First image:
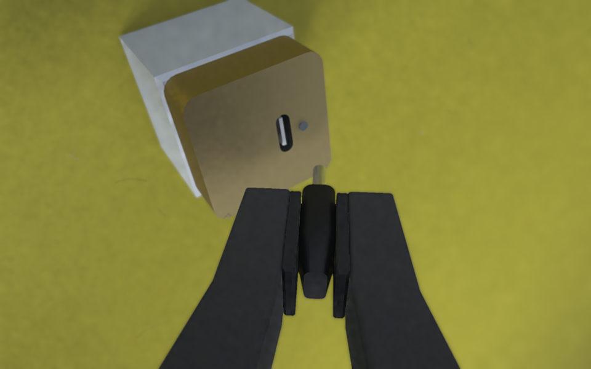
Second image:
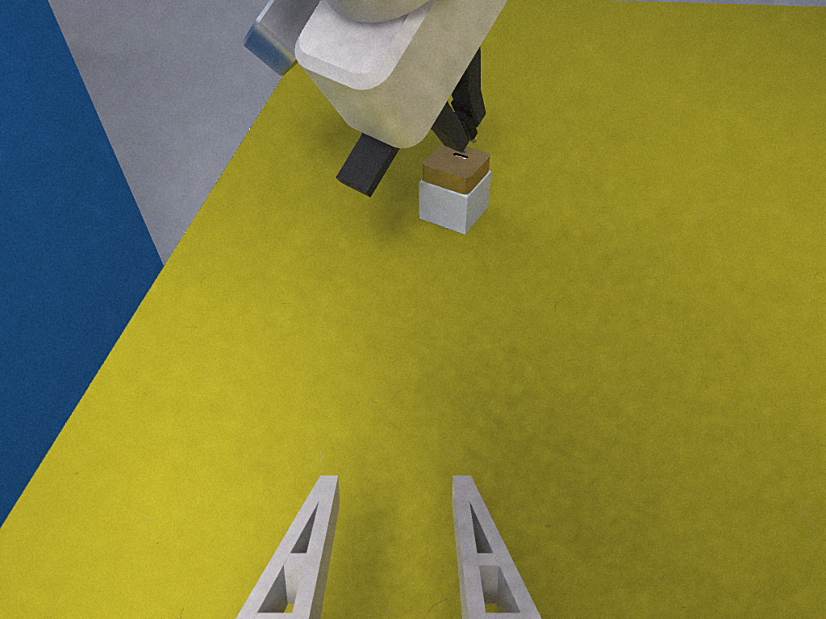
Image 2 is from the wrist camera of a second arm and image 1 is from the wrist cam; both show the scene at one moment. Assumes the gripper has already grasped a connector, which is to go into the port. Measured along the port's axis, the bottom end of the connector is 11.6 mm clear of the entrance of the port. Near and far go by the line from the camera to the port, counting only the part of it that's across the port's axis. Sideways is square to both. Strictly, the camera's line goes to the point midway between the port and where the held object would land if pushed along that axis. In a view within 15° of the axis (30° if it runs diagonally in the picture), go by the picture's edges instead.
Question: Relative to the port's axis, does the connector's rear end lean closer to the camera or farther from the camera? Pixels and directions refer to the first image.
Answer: Closer
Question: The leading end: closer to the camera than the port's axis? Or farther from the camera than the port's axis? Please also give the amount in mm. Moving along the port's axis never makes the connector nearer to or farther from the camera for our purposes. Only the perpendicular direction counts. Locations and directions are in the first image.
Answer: 4.5 mm farther
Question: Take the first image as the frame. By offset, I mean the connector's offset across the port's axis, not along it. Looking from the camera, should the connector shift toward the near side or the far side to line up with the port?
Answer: Near side
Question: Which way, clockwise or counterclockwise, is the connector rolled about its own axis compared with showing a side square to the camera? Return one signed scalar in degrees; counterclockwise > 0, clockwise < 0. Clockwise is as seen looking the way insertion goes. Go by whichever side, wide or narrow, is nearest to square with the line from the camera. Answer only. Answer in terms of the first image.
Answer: 0
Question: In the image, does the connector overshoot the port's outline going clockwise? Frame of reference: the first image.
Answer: Yes.
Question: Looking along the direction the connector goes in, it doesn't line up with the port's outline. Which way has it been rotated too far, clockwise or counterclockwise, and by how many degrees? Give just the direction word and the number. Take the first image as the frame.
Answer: clockwise 7
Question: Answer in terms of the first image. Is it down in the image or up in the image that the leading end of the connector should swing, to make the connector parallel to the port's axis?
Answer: Down
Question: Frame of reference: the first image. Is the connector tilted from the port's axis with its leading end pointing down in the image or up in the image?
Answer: Up
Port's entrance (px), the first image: x=284, y=133
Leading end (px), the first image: x=319, y=180
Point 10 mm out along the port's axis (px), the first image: x=310, y=156
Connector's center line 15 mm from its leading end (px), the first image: x=317, y=237
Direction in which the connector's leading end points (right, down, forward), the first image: [0.07, -0.67, 0.74]
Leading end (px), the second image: x=470, y=139
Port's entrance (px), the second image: x=460, y=155
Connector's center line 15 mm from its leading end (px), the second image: x=464, y=125
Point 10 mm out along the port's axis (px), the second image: x=461, y=139
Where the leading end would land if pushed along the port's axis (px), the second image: x=468, y=157
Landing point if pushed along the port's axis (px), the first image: x=289, y=152
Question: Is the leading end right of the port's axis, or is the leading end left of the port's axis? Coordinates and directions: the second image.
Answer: Right
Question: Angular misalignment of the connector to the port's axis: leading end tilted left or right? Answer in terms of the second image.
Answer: Right
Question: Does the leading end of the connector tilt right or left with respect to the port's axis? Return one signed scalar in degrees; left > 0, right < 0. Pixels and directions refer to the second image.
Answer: -14
